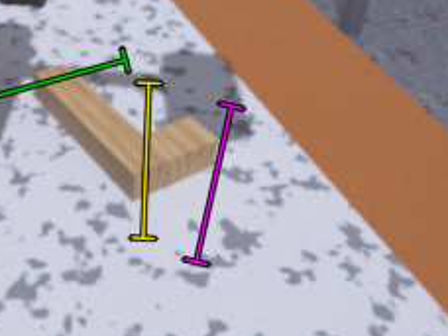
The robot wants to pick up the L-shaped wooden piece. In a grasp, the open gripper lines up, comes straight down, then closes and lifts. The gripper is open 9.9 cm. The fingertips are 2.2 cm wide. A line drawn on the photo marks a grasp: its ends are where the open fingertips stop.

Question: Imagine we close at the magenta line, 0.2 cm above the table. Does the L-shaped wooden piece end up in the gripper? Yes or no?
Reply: No
